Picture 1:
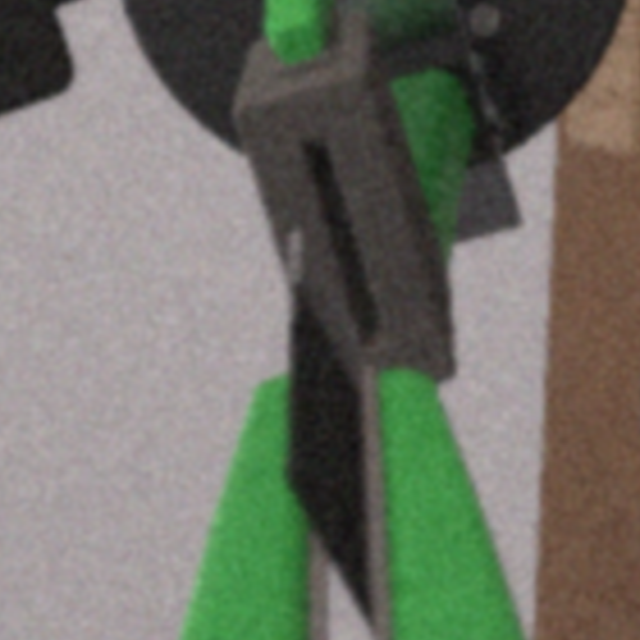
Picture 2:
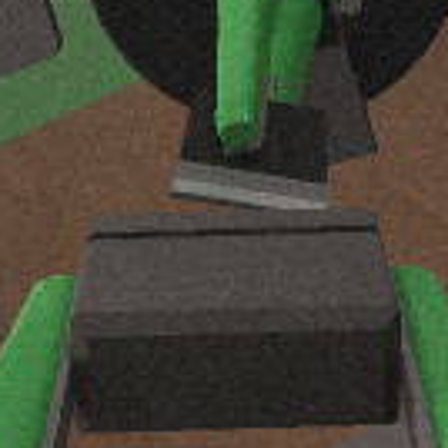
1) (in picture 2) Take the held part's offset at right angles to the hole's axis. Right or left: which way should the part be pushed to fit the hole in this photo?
It should be pushed to the left.
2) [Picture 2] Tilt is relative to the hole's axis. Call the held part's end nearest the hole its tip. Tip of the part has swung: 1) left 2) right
1
